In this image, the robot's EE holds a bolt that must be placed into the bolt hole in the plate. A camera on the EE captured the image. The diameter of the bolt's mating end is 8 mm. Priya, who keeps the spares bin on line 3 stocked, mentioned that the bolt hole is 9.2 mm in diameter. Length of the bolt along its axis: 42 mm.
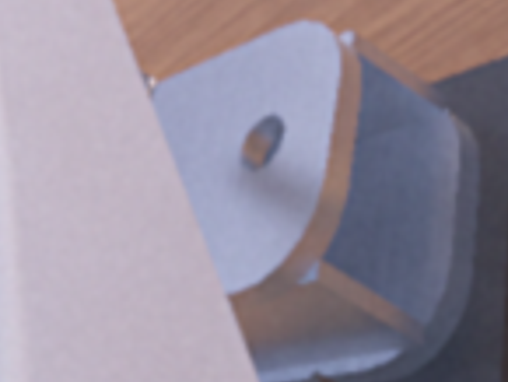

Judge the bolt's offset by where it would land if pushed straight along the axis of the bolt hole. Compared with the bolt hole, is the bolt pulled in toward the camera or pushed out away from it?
Pushed out
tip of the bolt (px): [140, 100]
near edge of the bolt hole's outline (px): [277, 152]
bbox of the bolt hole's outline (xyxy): [239, 114, 284, 171]
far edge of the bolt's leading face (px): [131, 94]
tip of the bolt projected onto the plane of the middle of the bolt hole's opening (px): [195, 135]
